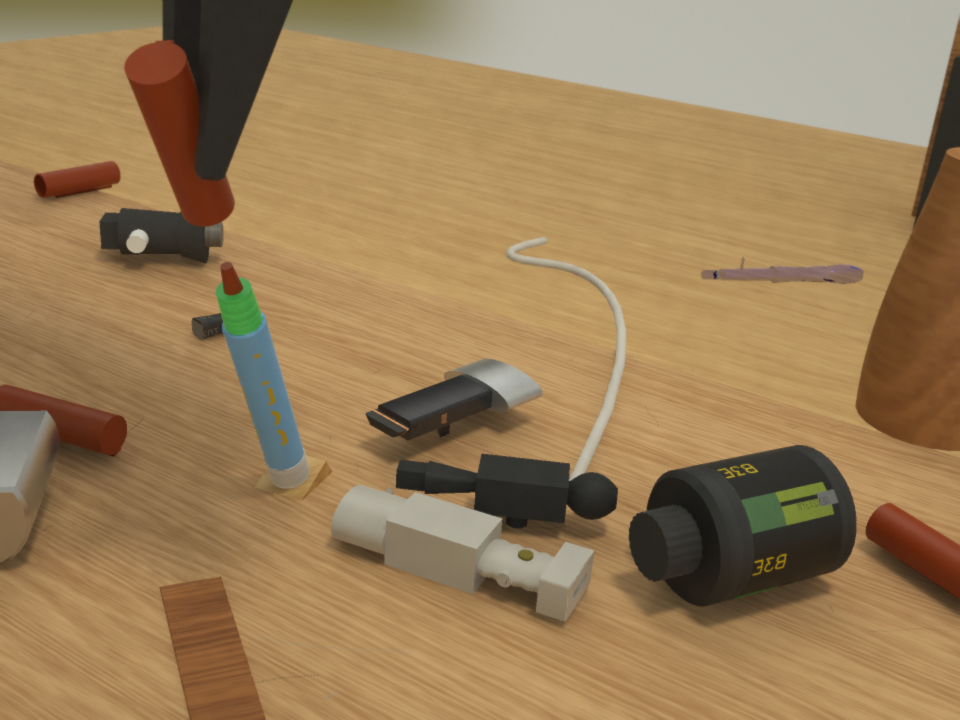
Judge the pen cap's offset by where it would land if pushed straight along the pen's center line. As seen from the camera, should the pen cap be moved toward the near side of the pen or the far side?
far

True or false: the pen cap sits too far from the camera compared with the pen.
False

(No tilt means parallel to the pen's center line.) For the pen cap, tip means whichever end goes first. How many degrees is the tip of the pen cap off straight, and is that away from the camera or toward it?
11.3°, away from the camera

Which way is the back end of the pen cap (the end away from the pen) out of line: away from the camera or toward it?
Toward it

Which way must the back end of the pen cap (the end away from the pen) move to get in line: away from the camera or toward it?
Away from the camera

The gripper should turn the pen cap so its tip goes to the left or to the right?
So the tip goes to the left.
